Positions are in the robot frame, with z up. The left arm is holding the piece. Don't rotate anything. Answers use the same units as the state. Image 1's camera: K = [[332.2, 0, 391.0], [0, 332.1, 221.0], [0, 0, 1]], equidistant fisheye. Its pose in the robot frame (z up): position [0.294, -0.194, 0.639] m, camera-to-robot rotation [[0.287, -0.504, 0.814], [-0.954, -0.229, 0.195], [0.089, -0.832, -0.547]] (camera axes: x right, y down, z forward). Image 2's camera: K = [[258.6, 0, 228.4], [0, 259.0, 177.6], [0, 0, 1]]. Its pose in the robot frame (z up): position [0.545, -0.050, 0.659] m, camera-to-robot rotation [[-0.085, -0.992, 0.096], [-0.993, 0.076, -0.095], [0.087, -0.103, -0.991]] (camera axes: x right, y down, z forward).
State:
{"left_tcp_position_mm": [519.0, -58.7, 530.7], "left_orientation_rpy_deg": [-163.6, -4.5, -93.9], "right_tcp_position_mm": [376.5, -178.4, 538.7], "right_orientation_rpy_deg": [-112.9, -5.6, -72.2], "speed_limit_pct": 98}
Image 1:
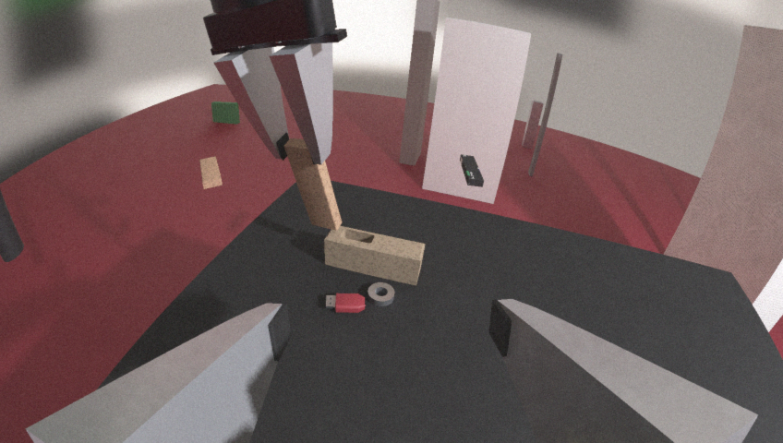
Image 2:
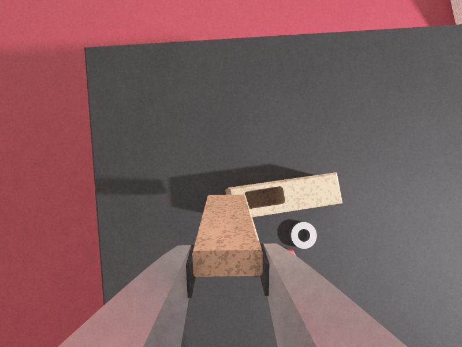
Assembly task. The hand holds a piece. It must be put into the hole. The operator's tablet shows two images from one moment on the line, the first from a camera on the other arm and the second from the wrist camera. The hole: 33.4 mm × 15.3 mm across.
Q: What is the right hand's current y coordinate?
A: -178.4 mm

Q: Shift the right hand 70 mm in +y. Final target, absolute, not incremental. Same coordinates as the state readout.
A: [376.5, -108.4, 538.7]
